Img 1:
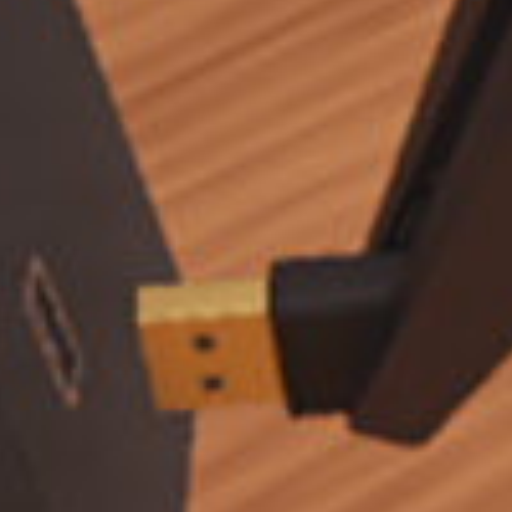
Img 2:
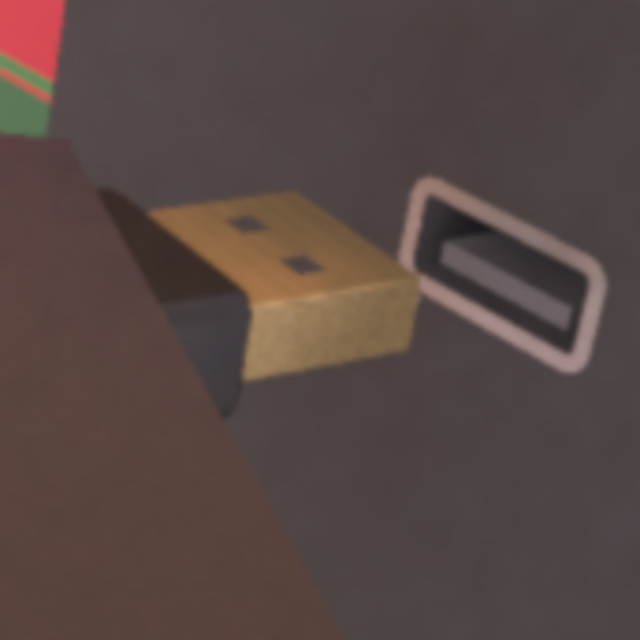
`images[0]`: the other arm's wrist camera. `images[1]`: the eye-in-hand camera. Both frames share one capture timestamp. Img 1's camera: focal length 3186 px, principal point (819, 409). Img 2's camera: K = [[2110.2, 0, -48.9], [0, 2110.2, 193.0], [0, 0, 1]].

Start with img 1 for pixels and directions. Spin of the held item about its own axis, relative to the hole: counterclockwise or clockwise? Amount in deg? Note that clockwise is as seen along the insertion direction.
Clockwise, 1°
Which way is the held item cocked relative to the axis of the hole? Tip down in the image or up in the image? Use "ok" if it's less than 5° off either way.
ok
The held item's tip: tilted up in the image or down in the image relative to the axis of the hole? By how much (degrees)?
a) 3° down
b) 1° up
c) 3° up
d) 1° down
c
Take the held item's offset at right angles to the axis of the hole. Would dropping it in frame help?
No
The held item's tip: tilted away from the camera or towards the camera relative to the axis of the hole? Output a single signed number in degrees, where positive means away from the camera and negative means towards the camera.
-6
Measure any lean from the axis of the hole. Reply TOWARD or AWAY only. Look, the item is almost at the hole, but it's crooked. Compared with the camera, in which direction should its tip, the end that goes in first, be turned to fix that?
AWAY
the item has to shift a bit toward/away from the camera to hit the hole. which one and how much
toward, 3.2 mm
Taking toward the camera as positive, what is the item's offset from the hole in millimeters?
-3.2 mm
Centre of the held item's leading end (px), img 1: (146, 350)
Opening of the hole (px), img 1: (53, 332)
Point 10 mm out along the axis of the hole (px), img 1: (161, 318)
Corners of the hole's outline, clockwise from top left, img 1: (36, 265), (76, 359), (71, 398), (30, 304)
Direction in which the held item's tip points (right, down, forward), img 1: [-0.99, 0.08, -0.06]
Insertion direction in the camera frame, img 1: [-0.99, 0.13, 0.04]
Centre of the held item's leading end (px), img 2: (351, 267)
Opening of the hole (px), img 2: (497, 272)
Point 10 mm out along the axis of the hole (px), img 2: (370, 298)
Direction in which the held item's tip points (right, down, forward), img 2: [0.89, -0.12, 0.45]
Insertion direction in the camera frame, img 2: [0.83, -0.12, 0.55]
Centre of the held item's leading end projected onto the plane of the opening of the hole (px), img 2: (442, 249)
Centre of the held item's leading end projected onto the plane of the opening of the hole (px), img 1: (67, 360)
